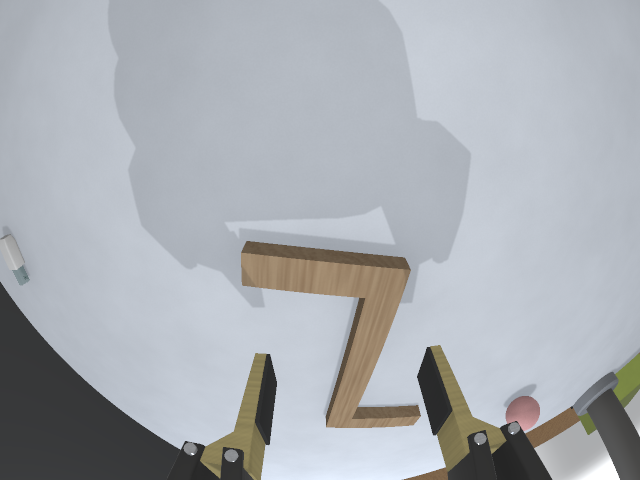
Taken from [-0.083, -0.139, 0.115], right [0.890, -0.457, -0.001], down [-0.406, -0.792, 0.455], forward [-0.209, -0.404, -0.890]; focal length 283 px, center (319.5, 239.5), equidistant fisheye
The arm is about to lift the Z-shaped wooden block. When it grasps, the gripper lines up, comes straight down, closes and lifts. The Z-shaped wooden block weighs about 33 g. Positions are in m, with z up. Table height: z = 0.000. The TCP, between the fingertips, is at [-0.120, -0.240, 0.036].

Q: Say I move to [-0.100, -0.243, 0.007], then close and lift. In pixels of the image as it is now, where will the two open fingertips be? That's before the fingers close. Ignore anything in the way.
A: [316, 317] and [442, 309]

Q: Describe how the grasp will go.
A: It's held firmly, and lifts cleanly.

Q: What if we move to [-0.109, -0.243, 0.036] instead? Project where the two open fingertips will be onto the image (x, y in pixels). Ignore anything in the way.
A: [298, 367] and [444, 356]

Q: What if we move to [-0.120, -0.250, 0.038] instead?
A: [284, 382] and [426, 374]

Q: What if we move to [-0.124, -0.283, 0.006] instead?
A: [312, 370] and [419, 363]

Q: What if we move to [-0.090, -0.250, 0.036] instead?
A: [343, 363] and [481, 348]
